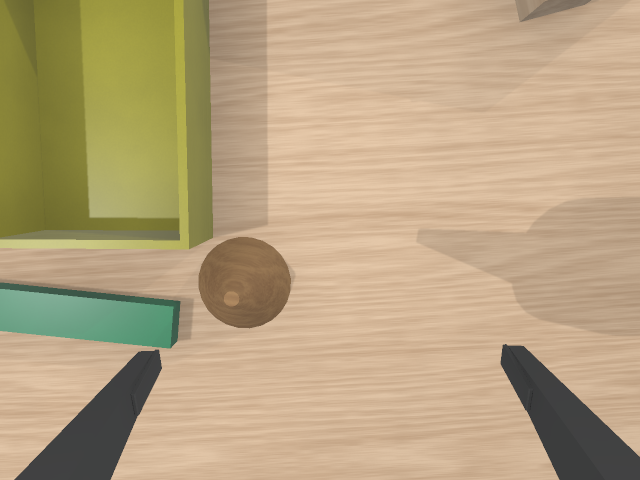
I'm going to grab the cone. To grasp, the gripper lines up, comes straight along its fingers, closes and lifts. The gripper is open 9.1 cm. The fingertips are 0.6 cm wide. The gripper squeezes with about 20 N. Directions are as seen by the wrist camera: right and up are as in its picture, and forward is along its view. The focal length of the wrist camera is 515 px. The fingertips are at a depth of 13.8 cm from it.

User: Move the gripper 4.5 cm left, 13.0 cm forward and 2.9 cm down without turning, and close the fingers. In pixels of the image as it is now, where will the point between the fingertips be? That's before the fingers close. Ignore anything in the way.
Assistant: [239, 354]

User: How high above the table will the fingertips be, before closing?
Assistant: 1.5 cm

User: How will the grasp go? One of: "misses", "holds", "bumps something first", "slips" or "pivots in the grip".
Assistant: misses
